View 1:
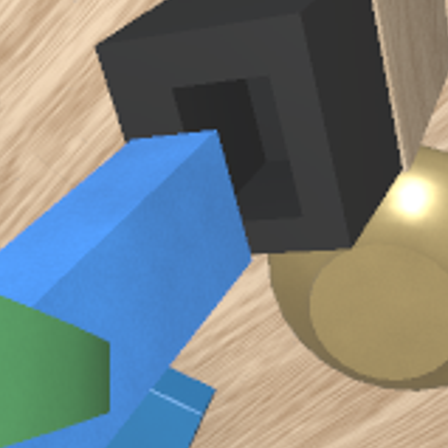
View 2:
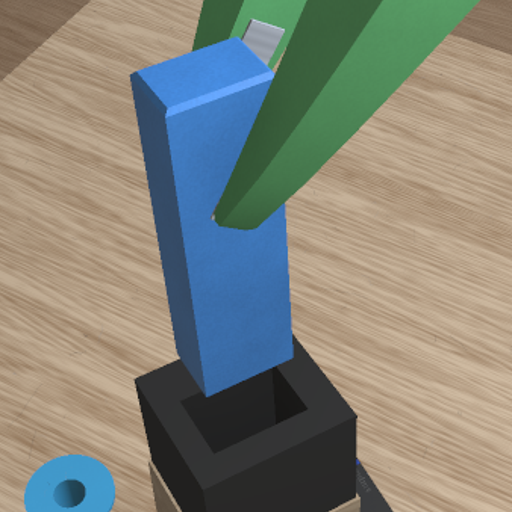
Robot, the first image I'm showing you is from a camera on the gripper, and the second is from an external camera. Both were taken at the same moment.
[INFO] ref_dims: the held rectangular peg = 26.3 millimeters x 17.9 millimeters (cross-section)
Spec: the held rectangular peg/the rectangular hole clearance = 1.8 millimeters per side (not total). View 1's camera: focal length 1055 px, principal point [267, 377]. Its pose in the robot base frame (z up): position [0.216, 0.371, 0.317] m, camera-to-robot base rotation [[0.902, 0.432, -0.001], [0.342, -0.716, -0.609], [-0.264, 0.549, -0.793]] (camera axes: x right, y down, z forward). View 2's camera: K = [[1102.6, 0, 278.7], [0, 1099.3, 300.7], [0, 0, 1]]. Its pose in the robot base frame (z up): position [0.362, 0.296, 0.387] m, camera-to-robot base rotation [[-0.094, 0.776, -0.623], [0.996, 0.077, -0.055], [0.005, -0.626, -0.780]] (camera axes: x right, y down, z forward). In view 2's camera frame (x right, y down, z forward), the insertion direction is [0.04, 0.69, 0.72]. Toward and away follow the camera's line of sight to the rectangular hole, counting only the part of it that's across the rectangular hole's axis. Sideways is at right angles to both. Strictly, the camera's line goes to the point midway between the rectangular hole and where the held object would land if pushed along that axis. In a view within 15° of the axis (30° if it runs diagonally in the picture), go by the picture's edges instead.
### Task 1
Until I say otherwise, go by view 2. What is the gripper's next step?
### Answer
It's lined up and straight, so push it straight in.
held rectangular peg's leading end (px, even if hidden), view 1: [195, 198]
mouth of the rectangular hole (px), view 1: [238, 153]
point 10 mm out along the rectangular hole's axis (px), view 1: [219, 173]
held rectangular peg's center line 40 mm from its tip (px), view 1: [94, 303]
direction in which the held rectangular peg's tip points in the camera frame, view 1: [0.36, -0.55, 0.75]
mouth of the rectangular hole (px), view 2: [243, 405]
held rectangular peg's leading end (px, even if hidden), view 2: [235, 358]
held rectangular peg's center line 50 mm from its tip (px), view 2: [219, 222]
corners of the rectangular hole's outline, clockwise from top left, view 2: [179, 401], [271, 359], [308, 409], [213, 454]
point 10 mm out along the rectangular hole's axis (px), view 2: [241, 382]
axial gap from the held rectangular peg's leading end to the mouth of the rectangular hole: 19.9 mm
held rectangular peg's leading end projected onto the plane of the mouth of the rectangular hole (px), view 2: [240, 404]
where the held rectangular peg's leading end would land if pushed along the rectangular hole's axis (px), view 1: [235, 156]
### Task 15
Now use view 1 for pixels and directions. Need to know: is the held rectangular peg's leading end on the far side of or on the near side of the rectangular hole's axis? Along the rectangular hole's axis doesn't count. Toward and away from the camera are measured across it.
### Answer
far side
